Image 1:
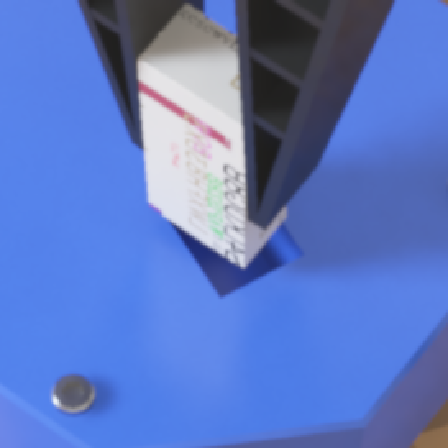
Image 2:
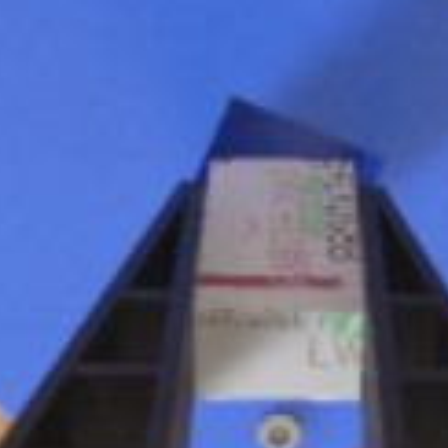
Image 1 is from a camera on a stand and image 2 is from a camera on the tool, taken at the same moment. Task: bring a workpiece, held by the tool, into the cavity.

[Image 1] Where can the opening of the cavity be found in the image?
x=225, y=221
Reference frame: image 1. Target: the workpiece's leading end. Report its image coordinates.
x=217, y=211
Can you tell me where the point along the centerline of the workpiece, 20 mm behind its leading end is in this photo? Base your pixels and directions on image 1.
x=216, y=138
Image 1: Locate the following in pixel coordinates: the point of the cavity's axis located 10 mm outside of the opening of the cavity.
x=227, y=184
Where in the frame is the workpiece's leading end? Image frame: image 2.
x=281, y=198
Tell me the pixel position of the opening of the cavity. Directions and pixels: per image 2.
x=287, y=177
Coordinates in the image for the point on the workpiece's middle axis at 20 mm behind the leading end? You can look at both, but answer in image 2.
x=280, y=274
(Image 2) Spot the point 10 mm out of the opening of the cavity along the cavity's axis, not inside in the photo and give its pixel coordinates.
x=286, y=208
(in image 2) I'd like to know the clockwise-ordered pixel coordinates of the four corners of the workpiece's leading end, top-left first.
x=212, y=158, x=352, y=161, x=349, y=237, x=212, y=235
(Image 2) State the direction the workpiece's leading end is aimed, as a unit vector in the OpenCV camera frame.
[-0.01, -0.44, 0.90]
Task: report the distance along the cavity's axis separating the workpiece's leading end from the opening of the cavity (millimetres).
4
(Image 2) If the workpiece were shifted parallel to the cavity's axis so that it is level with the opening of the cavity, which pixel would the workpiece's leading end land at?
x=282, y=186
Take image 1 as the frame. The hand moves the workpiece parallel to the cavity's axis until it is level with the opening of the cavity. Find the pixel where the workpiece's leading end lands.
x=217, y=225
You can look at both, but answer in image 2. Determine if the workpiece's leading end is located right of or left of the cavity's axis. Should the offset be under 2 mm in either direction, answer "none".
none
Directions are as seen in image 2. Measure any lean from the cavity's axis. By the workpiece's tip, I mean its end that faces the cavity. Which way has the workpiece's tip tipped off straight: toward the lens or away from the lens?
Toward the lens, by 3°.
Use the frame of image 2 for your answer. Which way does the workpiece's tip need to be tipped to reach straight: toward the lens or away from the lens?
Away from the lens, by 3°.
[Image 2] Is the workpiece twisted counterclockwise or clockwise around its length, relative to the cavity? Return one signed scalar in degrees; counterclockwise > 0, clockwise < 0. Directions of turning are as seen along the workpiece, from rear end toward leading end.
+23
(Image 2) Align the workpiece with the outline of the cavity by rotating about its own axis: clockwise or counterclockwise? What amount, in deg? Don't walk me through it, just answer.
23° clockwise
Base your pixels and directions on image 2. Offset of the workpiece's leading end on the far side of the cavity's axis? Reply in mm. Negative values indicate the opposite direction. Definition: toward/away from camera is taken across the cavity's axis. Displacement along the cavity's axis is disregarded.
+1
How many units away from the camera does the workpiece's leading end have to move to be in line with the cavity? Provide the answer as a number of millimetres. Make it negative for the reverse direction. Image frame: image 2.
-1
